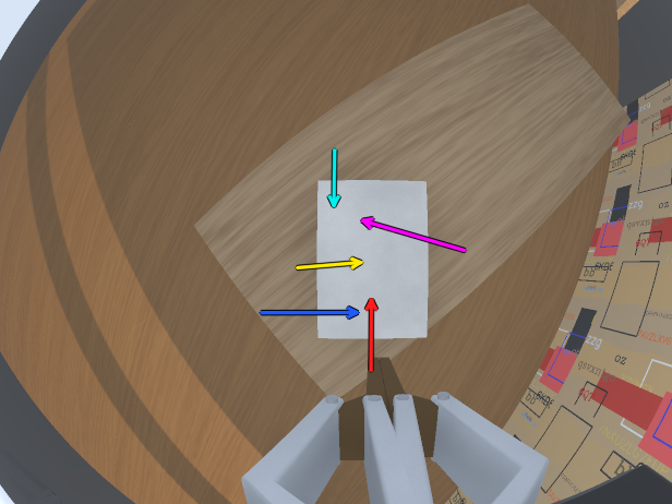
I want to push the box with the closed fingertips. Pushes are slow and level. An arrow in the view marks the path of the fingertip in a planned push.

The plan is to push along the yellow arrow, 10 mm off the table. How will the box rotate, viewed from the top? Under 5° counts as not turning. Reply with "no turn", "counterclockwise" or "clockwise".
no turn
